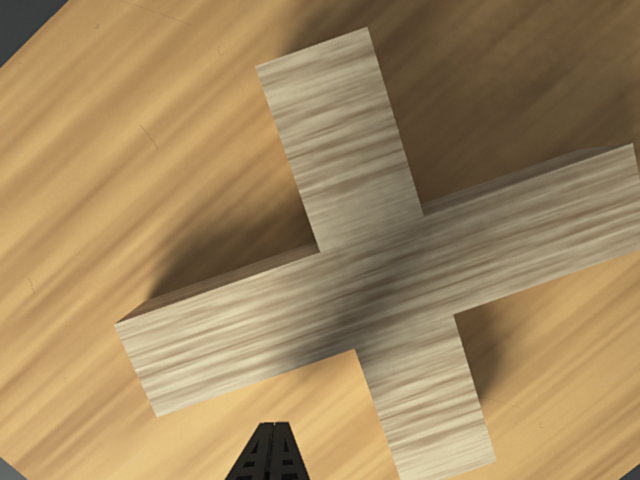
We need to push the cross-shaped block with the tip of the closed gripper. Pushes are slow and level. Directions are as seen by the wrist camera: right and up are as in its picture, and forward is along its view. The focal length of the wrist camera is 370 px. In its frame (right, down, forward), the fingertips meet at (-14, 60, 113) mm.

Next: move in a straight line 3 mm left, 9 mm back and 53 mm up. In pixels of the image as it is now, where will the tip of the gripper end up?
(261, 262)

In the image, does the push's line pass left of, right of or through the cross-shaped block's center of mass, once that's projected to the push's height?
Left of it

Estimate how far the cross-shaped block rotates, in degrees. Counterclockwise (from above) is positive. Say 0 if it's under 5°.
-25

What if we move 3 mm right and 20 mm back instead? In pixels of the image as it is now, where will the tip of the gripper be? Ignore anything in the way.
(275, 478)

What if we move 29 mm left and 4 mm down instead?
(180, 448)
